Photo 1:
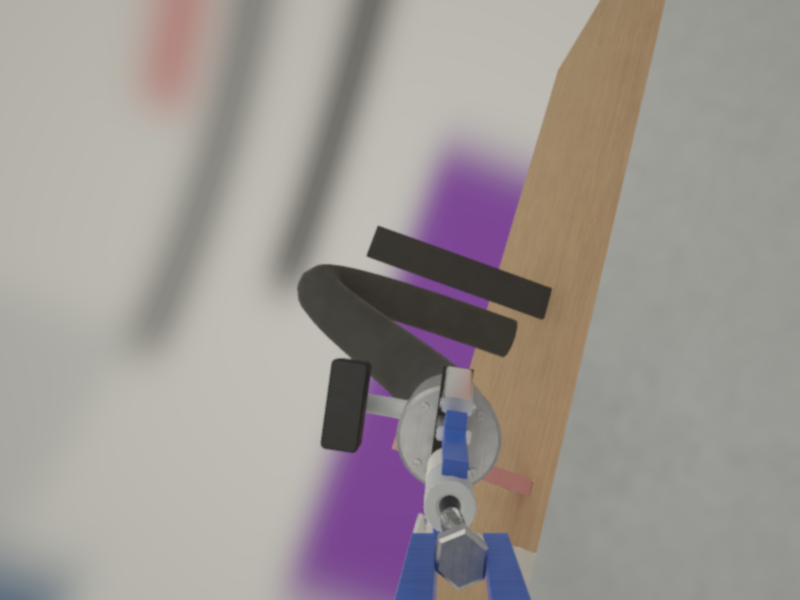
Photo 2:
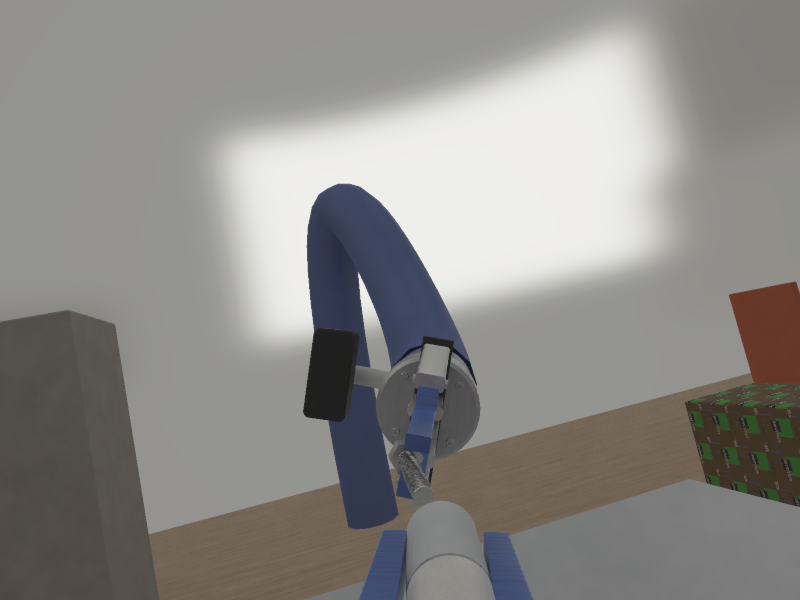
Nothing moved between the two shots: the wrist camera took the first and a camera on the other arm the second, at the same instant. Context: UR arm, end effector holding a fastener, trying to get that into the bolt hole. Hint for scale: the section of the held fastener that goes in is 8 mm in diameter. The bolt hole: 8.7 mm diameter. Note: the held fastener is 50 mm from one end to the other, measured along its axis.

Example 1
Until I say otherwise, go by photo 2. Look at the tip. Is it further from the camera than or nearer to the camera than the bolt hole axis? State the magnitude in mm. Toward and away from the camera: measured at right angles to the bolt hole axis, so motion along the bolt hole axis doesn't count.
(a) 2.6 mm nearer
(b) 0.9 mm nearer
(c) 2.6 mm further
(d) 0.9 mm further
b
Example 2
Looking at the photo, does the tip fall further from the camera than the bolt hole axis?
no
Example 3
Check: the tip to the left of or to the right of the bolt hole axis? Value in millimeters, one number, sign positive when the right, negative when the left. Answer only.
-4.2
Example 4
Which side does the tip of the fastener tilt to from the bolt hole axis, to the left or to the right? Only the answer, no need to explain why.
right
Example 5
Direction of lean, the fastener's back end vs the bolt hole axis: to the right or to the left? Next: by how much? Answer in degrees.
7.9° left
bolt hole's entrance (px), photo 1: (450, 507)
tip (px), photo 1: (451, 519)
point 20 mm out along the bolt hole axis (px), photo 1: (451, 525)
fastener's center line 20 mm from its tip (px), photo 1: (455, 532)
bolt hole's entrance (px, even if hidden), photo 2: (441, 535)
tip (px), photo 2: (423, 497)
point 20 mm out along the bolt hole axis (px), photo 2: (437, 506)
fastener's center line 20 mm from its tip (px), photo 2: (414, 477)
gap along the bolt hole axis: 26.1 mm
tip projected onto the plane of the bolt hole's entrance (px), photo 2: (426, 533)
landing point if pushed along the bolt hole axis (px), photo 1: (450, 496)
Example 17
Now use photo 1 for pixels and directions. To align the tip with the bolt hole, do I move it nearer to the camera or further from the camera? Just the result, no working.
further
